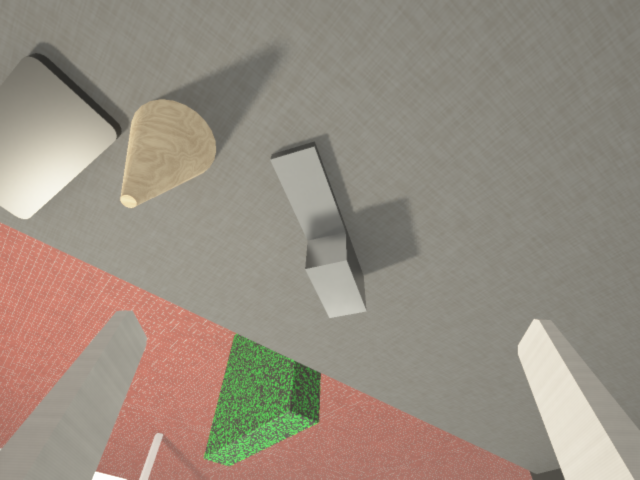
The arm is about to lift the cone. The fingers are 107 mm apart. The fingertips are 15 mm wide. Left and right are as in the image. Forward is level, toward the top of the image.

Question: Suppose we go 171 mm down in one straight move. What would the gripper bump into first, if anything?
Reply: Nothing
